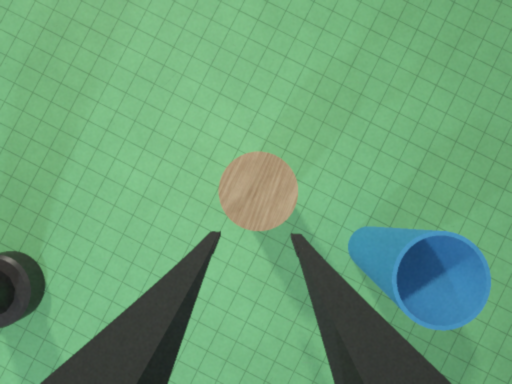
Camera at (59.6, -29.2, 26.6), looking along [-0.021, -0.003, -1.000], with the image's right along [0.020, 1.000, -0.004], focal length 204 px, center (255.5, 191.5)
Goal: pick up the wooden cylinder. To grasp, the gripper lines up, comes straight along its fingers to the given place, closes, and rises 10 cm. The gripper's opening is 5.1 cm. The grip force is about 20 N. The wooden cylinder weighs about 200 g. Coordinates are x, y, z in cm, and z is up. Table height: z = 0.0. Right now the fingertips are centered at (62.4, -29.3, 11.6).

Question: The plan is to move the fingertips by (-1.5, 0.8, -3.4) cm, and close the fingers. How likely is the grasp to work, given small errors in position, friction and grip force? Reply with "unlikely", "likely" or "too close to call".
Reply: unlikely

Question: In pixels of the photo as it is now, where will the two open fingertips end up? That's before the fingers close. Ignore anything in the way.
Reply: (236, 209) and (293, 211)
